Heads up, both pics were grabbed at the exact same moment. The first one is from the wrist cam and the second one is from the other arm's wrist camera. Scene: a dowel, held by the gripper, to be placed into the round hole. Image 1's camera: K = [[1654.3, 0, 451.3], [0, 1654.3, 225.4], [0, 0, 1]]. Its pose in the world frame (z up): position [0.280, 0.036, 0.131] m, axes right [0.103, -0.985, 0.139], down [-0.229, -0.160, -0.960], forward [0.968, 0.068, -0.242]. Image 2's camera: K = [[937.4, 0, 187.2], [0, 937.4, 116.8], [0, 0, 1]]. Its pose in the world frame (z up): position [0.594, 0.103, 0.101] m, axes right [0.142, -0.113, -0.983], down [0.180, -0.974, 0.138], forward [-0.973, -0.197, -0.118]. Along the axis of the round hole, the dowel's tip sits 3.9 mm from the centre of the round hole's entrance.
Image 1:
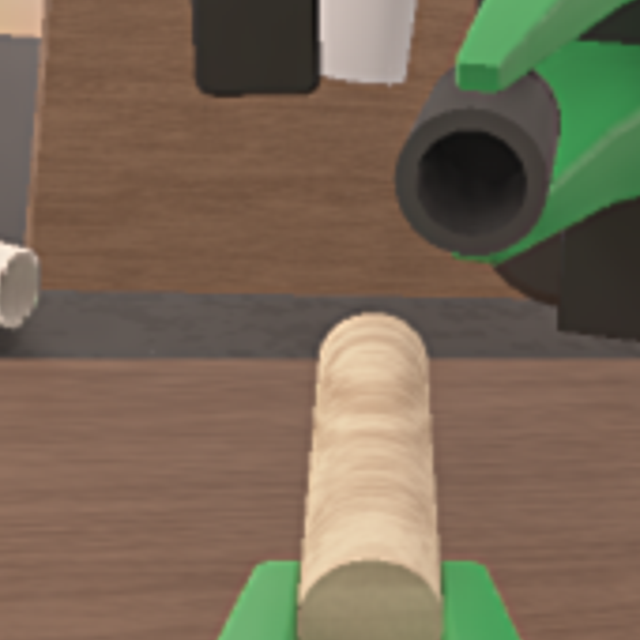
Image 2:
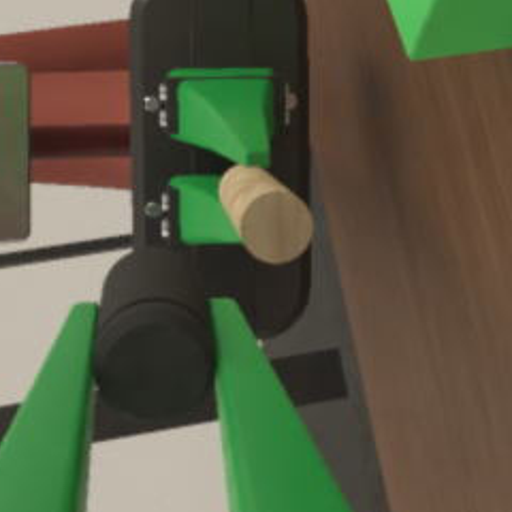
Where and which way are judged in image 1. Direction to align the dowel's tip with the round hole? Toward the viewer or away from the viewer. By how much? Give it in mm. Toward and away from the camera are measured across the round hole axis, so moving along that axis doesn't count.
Toward, 22.2 mm

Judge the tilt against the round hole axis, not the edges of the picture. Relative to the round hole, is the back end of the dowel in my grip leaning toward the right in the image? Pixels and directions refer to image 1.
Yes

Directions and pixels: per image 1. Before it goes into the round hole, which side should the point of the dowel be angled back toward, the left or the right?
It should be angled back toward the right.
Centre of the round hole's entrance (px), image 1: x=471, y=183
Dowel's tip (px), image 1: x=373, y=363
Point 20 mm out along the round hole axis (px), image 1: x=449, y=246
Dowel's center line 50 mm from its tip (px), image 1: x=370, y=618
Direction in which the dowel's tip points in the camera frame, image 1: [-0.04, -0.34, 0.94]
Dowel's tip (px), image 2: x=276, y=227
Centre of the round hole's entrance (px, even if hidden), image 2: x=153, y=296
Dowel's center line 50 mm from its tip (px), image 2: x=246, y=191
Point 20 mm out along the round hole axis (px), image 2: x=153, y=254
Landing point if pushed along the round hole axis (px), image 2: x=279, y=234
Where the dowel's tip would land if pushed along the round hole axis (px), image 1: x=378, y=349

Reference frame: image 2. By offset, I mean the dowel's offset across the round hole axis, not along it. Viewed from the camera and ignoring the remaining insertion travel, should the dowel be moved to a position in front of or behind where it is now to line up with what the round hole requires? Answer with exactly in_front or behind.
behind

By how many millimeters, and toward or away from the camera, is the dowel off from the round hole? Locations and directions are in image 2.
5.8 mm toward the camera.
